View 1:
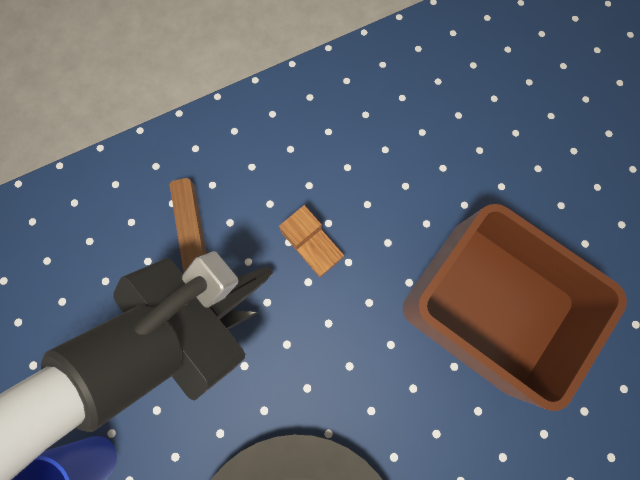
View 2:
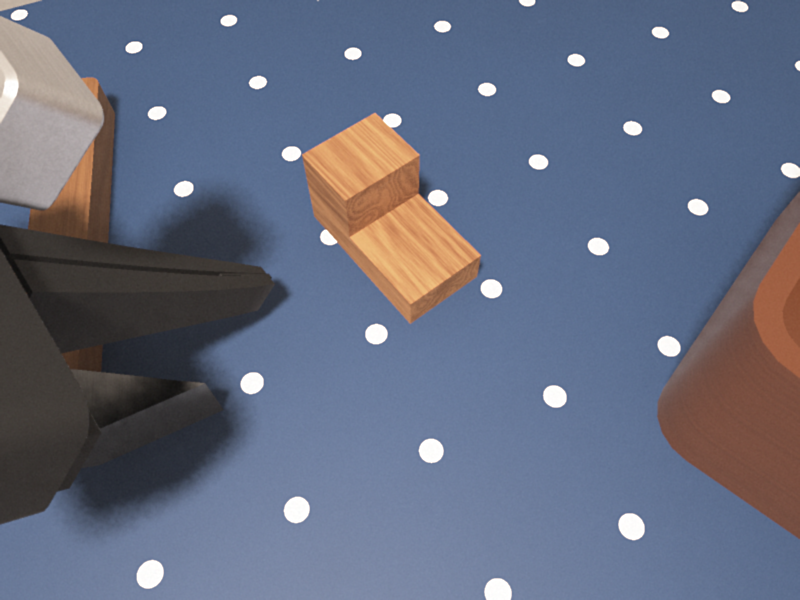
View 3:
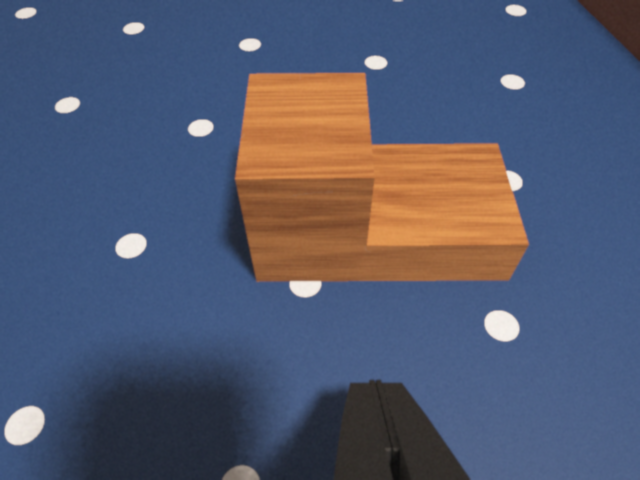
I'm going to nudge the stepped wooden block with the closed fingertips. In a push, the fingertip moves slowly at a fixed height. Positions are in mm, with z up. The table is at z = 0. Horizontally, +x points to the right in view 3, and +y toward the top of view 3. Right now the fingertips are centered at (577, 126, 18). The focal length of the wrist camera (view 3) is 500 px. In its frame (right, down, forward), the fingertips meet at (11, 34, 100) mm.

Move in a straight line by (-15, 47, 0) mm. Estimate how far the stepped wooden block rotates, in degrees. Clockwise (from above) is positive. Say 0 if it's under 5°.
13

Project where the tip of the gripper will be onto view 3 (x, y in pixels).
(302, 228)

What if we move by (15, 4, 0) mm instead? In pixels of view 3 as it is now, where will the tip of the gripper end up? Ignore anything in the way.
(447, 393)

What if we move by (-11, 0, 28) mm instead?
(316, 354)
